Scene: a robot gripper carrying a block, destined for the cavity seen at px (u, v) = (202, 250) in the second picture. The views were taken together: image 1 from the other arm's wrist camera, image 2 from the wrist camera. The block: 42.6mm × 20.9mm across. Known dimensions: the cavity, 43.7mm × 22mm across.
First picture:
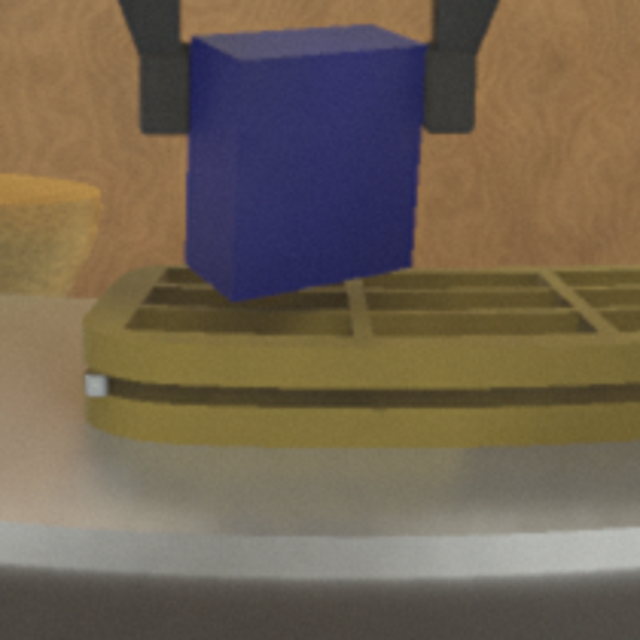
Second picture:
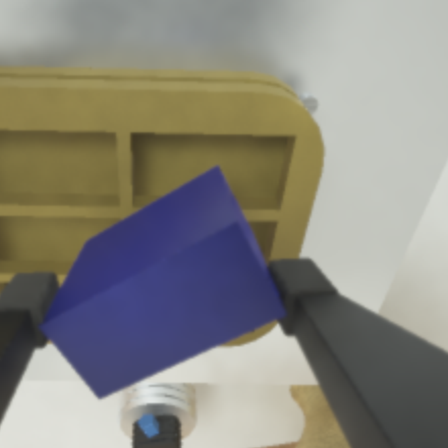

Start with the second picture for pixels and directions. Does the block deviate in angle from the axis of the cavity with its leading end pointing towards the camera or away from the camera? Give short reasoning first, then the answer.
Leading end at (168, 235)
30 mm back along its center line: (163, 280)
If it were straight, that would be at (168, 305)
The difference has a component of 23.3 px towards the camera
At about 3.33 px/mm, that's 23.3 / 3.33 = 7.0 mm
Its tail end leans asin(7.0 / 30) = 13° that way, so its leading end points away from the camera
Answer: away
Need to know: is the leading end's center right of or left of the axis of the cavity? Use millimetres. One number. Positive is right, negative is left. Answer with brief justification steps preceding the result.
Leading end at (168, 235), cavity at (202, 250)
Gap along the axis ≈ 9.1 mm
Pushed straight in, it lands at (167, 219)
Its miss has a component of 32.8 px left
Scale that way ≈ 3.24 px/mm
Offset = 32.8 / 3.24 = 10.1 mm
Answer: -10.1
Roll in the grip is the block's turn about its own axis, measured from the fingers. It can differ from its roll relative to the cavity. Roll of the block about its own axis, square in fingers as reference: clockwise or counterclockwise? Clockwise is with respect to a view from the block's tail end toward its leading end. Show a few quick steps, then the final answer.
Across its leading end, its midline runs from (106, 269) to (235, 198)
Square in the fingers, that would run from (94, 238) to (243, 232)
So it's rolled about 27° counterclockwise
Answer: counterclockwise
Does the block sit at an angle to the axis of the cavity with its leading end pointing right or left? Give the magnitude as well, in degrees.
right, 1 deg
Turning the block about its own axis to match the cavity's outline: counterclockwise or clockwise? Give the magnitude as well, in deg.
clockwise, 32 deg
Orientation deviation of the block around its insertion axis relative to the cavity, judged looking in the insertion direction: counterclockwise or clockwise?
counterclockwise
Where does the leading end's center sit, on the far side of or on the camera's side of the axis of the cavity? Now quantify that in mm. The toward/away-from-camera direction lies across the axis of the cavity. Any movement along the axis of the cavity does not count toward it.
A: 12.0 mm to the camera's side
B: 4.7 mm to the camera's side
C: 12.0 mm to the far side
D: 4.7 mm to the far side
A
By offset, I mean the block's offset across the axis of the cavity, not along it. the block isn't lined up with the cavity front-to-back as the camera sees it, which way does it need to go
back, away from the camera
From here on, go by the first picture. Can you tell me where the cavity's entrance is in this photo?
(247, 298)
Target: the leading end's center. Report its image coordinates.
(299, 266)
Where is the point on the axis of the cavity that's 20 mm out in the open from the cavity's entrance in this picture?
(248, 207)
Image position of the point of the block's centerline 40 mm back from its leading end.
(308, 81)
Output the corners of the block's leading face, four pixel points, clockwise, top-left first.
(184, 263), (357, 235), (412, 267), (232, 302)
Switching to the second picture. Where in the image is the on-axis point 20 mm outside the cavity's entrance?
(206, 290)
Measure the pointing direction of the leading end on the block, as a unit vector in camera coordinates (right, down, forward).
[0.04, -0.47, 0.88]
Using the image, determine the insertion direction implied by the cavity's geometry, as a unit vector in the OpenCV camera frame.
[0.01, -0.66, 0.75]
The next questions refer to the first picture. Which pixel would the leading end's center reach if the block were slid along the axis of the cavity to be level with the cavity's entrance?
(299, 309)
